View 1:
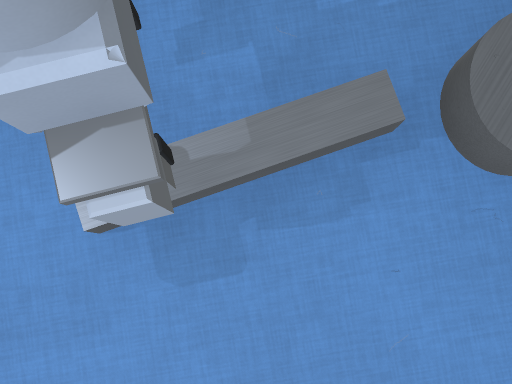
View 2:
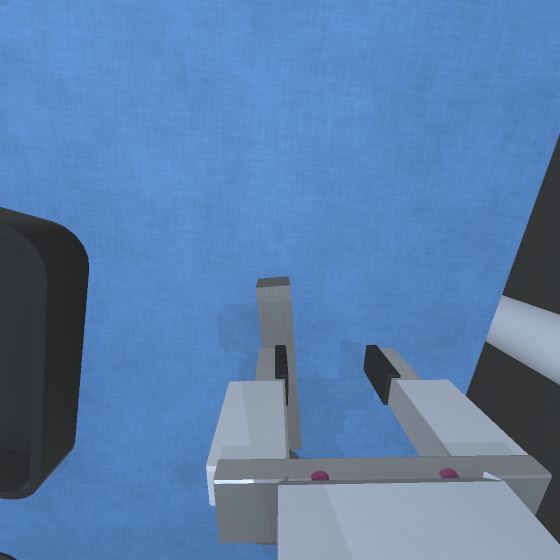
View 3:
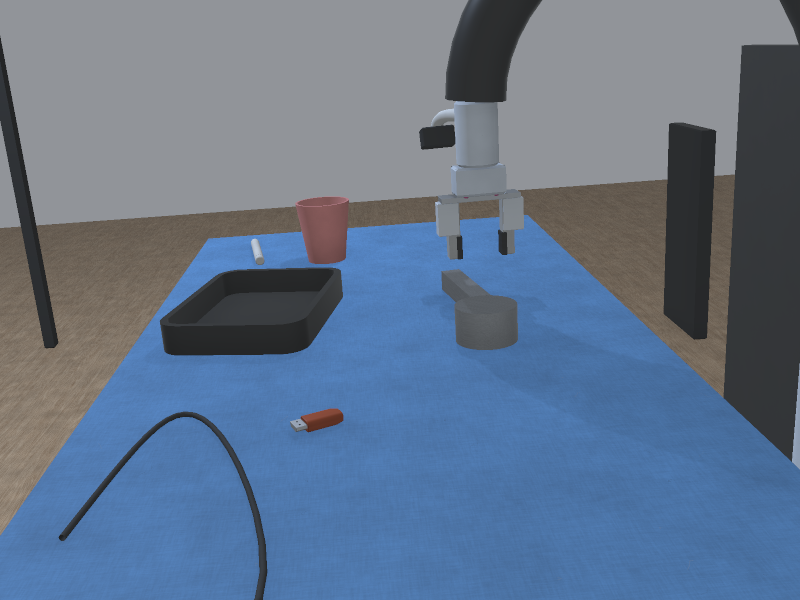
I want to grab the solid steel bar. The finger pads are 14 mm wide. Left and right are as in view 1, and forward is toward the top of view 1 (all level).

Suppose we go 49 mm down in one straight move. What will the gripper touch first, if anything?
The solid steel bar
